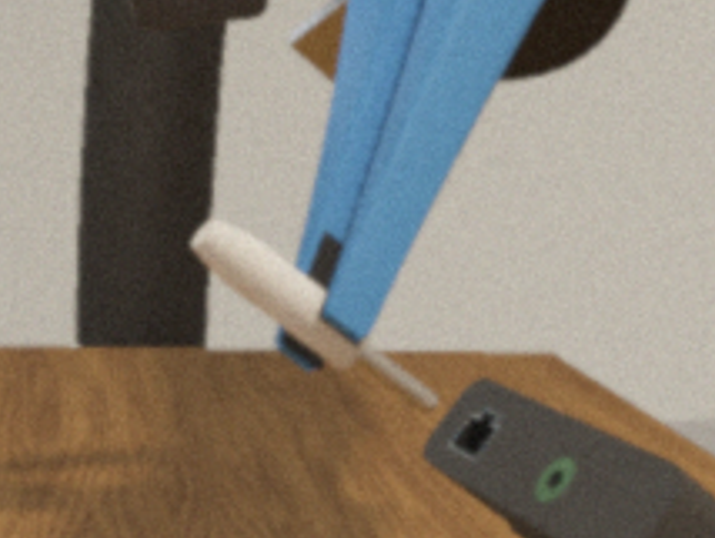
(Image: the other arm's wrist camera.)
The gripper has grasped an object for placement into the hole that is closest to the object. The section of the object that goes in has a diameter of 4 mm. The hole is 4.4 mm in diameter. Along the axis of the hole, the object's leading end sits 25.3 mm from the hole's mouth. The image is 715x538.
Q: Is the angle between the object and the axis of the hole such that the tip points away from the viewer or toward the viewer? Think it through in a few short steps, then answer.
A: Tip at (432, 406)
50 mm back along its center line: (203, 232)
If it were straight, that would be at (209, 230)
The difference has a component of 3.4 px away from the viewer
At about 1.8 px/mm, that's 3.4 / 1.8 = 1.9 mm
Its back end leans asin(1.9 / 50) = 2° that way, so its tip points toward the viewer
So: toward
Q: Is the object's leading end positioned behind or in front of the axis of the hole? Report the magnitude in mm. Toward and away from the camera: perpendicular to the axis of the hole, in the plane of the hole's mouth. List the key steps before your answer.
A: Tip at (432, 406), hole at (554, 479)
Gap along the axis ≈ 25.3 mm
Pushed straight in, it lands at (529, 483)
Its miss has a component of 17.5 px away from the viewer
Scale that way ≈ 2.75 px/mm
Offset = 17.5 / 2.75 = 6.4 mm
So: 6.4 mm behind
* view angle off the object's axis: 66°
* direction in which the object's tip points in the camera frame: [0.64, 0.58, 0.51]
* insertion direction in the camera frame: [0.61, 0.58, 0.54]
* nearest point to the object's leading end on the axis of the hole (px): (457, 401)
